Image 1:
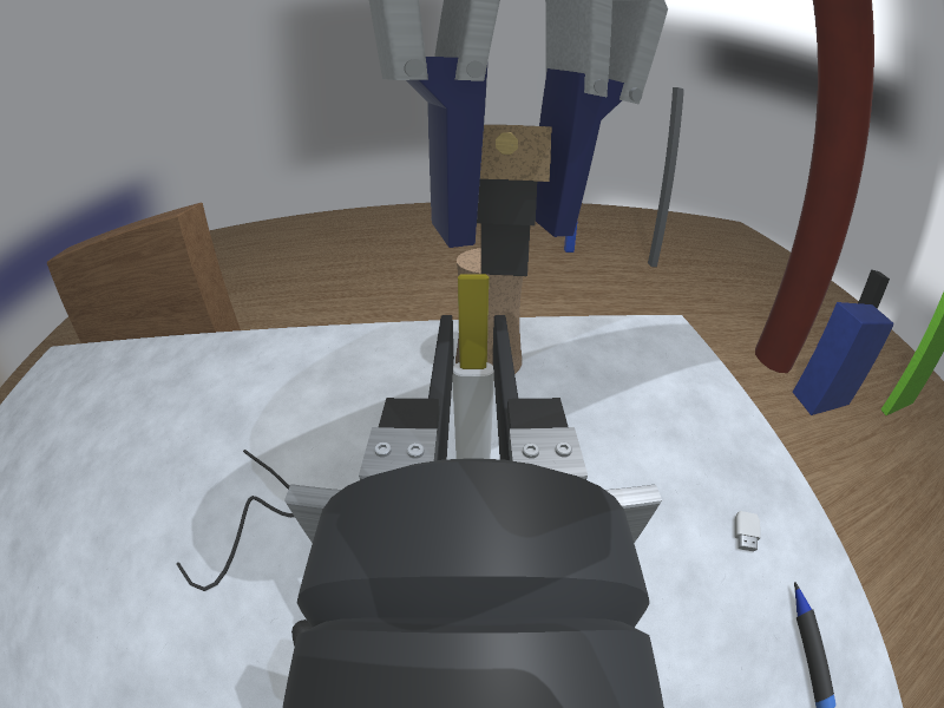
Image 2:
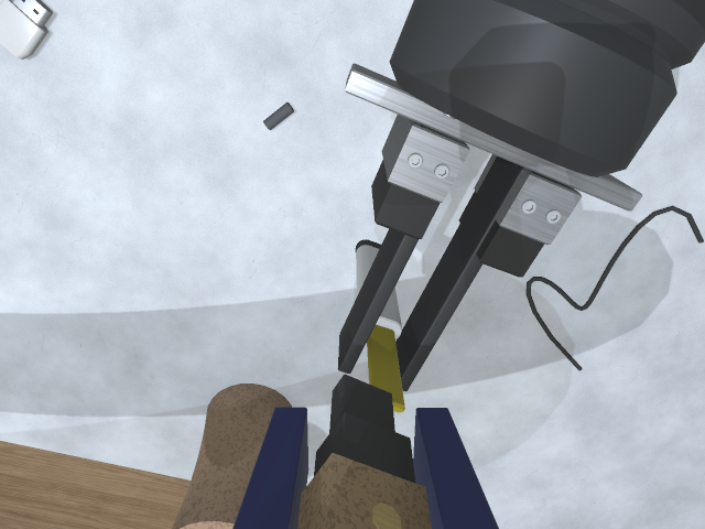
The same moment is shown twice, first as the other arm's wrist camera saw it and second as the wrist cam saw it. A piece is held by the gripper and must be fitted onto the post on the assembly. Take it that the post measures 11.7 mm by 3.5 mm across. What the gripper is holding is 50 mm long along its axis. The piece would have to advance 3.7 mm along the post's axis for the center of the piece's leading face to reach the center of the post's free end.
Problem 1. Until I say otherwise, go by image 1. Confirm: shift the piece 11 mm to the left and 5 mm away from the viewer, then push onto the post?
Not yet. Swing the piece's back end 2° toward the viewer, pivoting on its leading end. Turn it 7° anticlockwise, as seen from its back end. Then make that move, and slide it straight on.
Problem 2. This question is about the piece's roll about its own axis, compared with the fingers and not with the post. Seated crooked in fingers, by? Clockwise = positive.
+28°
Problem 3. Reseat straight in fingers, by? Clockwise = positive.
-28°
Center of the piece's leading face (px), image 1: (504, 271)
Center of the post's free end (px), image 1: (473, 275)
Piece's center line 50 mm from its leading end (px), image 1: (507, 127)
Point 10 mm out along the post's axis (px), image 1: (473, 249)
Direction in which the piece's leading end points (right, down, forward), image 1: [0.00, 0.85, 0.52]
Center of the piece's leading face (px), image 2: (362, 392)
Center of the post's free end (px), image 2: (387, 406)
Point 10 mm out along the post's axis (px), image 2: (390, 431)
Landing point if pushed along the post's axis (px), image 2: (361, 383)
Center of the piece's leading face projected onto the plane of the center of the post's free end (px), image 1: (504, 281)
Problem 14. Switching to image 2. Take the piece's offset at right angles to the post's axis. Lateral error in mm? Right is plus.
-7 mm
